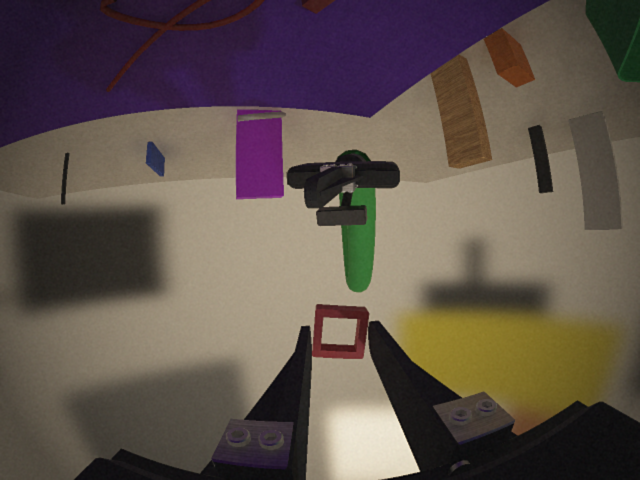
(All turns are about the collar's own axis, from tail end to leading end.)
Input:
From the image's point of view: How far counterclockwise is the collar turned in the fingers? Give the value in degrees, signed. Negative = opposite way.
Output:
-7.6
